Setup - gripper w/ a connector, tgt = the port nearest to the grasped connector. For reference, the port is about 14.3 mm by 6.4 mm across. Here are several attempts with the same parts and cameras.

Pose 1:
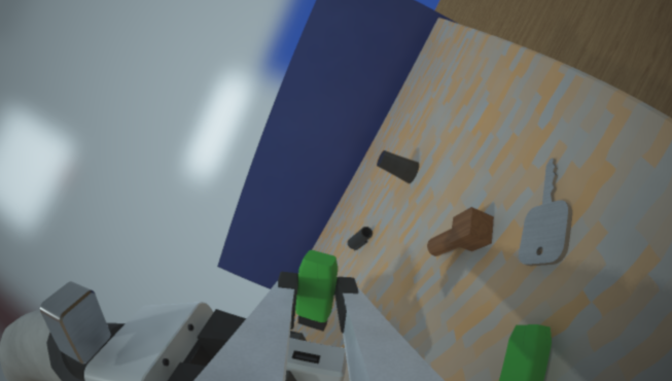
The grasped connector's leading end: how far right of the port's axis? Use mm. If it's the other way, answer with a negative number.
1
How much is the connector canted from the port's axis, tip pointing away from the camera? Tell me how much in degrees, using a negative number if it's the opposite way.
0
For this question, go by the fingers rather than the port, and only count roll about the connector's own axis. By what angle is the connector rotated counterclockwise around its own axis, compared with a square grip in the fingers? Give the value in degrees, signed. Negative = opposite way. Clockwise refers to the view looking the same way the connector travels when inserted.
-19
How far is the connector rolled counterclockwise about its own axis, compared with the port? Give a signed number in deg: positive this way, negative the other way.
-9
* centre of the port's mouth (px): (306, 357)
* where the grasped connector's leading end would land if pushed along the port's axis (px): (309, 348)
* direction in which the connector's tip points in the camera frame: [-0.11, 0.96, 0.24]

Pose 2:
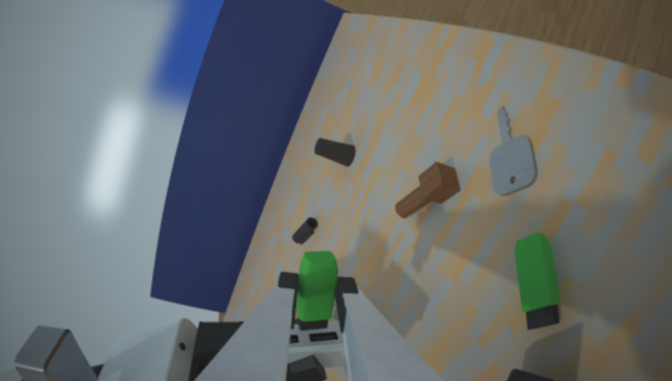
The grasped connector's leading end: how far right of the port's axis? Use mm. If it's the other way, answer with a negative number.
-6
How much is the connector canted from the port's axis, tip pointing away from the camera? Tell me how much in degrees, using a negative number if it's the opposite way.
-1
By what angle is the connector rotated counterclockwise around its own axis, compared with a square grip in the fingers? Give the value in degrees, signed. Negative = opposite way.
15
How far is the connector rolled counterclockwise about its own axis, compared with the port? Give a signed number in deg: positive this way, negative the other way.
6
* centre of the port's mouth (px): (323, 336)
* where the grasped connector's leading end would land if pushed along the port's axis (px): (312, 335)
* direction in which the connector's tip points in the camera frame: [-0.11, 0.98, 0.17]

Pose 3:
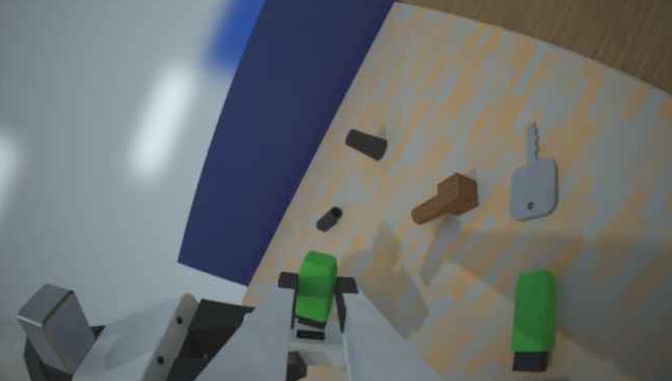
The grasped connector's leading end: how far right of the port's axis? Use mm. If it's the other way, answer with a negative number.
0
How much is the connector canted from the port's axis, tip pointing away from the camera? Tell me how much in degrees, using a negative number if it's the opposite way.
1
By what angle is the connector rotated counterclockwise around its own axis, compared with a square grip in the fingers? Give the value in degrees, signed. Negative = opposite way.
-16
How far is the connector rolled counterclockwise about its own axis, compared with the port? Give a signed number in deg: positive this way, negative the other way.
-16
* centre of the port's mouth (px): (310, 334)
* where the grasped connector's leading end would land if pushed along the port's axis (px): (311, 331)
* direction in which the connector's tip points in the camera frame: [-0.12, 0.96, 0.27]

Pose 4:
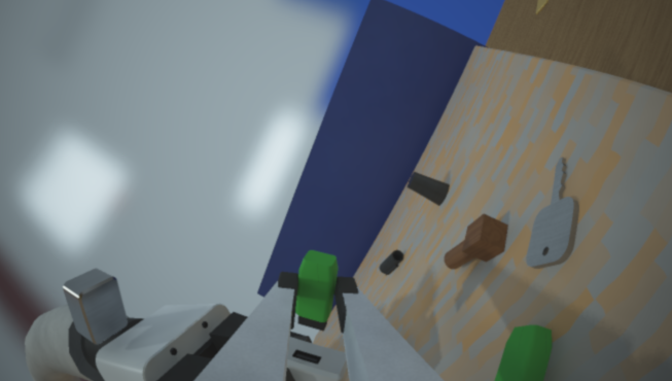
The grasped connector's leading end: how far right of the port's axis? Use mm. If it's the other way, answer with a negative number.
1
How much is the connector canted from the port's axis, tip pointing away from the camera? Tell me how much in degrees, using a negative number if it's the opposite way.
6
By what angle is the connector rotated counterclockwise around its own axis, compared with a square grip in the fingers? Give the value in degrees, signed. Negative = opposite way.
-17
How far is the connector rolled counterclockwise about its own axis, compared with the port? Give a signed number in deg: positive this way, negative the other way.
2
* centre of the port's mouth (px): (306, 356)
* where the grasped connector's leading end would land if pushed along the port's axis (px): (309, 350)
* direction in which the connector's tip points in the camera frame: [-0.11, 0.96, 0.24]

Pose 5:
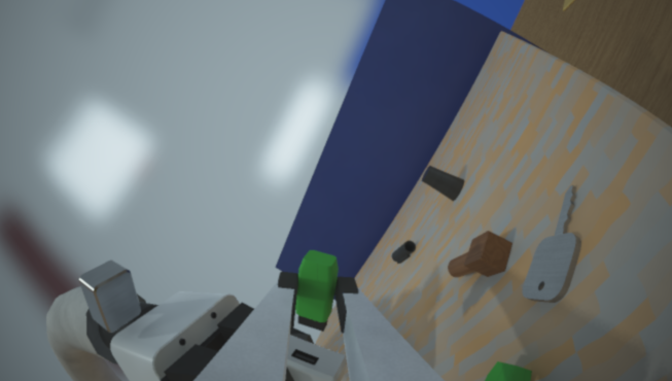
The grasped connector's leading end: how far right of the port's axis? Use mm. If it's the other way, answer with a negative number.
2
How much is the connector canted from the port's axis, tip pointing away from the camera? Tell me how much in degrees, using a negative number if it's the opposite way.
0
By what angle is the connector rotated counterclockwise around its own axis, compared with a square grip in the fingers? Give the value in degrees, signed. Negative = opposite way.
-20
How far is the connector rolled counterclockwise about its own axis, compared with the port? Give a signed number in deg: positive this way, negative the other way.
3
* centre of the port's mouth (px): (305, 357)
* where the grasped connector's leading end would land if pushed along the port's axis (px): (308, 356)
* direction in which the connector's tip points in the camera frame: [-0.11, 0.96, 0.24]

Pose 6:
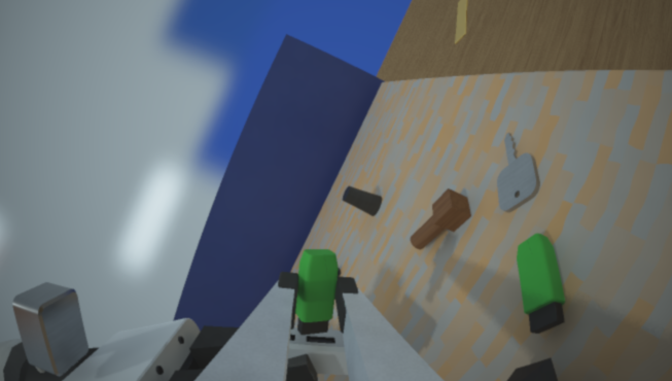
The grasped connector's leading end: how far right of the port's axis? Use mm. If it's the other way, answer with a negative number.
-4
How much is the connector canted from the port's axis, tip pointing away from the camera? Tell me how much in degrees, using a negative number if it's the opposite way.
0
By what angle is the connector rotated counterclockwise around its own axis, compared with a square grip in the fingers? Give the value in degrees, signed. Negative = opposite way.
21
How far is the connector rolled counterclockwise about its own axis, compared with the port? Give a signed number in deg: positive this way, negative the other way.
21
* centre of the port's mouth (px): (320, 339)
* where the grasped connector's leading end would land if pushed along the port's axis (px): (311, 341)
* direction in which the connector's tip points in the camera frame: [-0.10, 0.99, -0.04]

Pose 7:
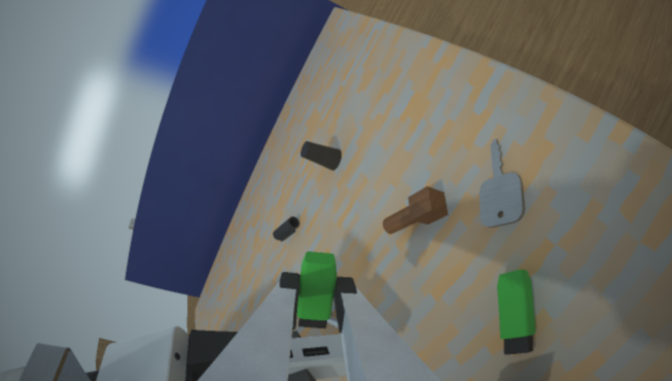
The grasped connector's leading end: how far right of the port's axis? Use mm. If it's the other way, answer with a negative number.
-3
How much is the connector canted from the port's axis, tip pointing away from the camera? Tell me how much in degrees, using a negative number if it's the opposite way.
0
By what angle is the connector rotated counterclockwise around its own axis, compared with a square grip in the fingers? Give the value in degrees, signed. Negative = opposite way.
0
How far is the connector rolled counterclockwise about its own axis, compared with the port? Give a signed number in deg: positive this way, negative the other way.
-13
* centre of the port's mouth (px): (315, 351)
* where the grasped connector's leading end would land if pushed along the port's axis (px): (309, 351)
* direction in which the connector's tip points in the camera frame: [-0.11, 0.96, 0.24]

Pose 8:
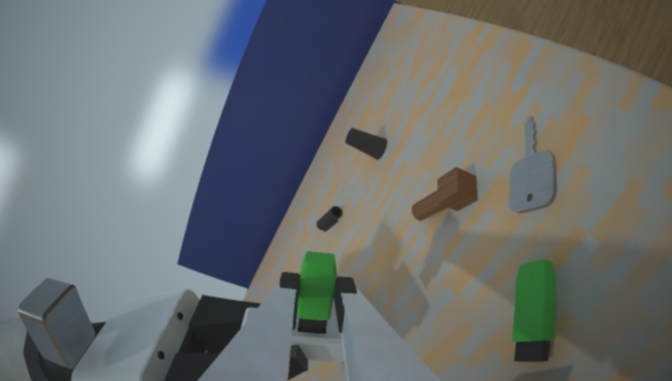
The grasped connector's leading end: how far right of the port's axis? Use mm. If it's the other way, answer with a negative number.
0
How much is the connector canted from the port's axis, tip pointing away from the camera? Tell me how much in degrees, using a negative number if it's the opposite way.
0
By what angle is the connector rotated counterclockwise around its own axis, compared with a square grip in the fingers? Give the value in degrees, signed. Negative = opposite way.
0
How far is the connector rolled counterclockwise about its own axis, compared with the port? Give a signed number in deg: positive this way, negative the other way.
0
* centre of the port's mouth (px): (311, 328)
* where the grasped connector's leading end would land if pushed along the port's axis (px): (311, 328)
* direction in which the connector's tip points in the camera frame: [-0.11, 0.96, 0.24]
